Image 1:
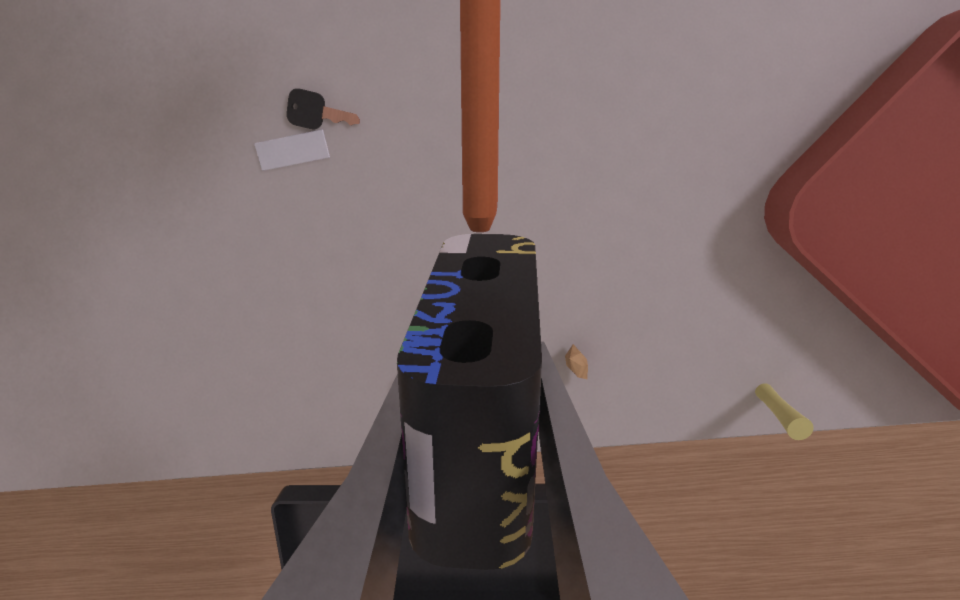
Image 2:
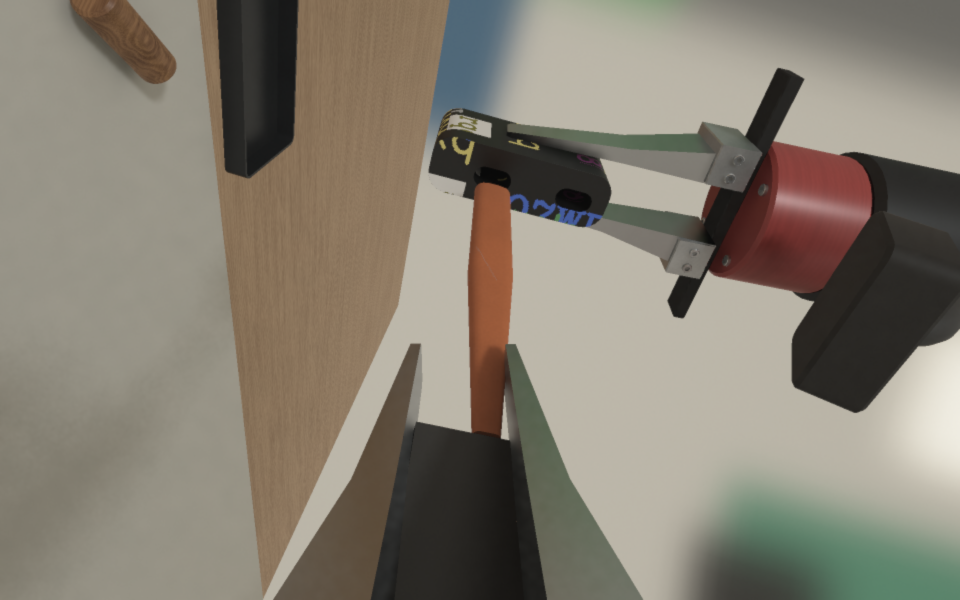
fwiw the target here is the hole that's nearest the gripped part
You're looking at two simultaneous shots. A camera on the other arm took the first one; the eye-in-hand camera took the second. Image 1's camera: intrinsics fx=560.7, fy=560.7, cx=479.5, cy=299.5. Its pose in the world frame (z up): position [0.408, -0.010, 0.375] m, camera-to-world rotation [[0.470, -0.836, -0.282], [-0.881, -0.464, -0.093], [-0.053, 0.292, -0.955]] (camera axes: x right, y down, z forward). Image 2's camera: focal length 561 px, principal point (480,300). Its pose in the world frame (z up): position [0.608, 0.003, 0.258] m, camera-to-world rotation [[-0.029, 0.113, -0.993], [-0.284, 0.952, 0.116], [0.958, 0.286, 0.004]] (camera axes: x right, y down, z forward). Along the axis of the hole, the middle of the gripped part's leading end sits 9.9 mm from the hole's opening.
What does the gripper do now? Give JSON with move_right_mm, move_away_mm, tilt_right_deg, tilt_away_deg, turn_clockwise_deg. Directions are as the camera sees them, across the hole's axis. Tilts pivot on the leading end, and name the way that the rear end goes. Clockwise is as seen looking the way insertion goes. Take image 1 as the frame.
{"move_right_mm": 0.1, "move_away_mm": 0.2, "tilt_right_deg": 0, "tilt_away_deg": 0, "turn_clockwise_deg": 0}

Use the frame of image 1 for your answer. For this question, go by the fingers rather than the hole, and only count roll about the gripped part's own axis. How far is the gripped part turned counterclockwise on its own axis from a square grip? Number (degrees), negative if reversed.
-14

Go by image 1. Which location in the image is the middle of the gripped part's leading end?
(480,226)

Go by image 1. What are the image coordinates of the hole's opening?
(480,268)

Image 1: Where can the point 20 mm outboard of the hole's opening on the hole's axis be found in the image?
(481,180)

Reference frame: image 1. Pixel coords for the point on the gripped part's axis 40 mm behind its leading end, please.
(480,25)

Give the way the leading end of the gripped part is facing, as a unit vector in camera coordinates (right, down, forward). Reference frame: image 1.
[0.00, 0.91, 0.42]

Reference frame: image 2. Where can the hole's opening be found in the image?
(492,179)

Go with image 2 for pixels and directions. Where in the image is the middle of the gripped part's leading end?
(492,189)

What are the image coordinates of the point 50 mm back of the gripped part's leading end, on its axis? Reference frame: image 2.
(490,254)

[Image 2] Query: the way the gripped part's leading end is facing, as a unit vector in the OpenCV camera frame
[0.03, -0.57, 0.82]

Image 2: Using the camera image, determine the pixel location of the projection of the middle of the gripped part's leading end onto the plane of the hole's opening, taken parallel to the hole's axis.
(492,179)

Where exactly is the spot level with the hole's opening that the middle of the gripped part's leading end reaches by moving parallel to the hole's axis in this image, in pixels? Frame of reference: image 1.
(480,268)
